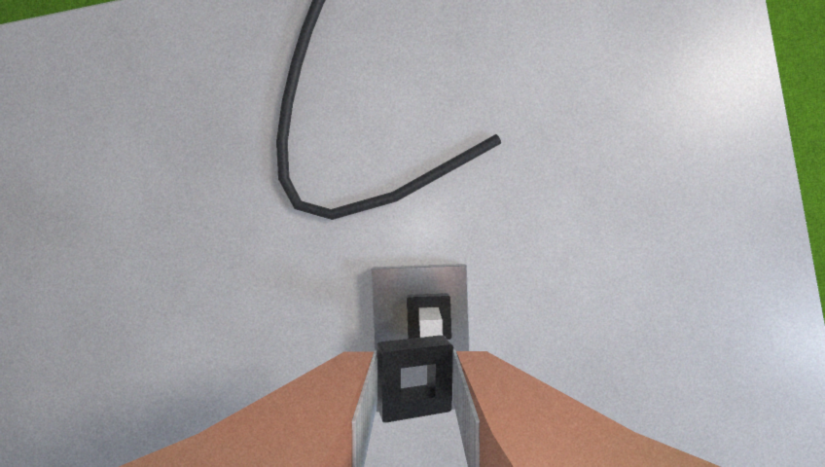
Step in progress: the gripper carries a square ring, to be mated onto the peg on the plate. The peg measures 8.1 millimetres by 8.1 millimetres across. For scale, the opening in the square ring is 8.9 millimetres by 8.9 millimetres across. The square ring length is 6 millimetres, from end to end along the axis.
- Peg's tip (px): (431, 331)
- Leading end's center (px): (410, 371)
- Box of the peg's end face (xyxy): [419, 319, 442, 342]
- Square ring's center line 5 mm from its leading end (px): (416, 380)
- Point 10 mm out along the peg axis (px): (432, 338)
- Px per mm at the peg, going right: 2.7
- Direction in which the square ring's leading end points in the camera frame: [-0.29, -0.14, 0.95]
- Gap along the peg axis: 41 mm
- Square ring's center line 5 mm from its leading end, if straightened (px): (410, 378)
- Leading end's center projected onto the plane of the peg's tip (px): (411, 329)

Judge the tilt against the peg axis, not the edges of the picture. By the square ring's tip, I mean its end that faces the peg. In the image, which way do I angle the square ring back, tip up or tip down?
Tip down

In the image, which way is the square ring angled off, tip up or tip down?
Tip up

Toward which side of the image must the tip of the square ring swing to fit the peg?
Right

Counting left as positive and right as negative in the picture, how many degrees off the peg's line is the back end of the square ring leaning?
-17.1°

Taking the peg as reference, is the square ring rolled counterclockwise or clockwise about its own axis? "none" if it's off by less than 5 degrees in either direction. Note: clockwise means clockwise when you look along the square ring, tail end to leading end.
none

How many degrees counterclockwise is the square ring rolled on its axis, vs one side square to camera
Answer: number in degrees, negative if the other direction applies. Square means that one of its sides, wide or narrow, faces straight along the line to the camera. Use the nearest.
-29.4
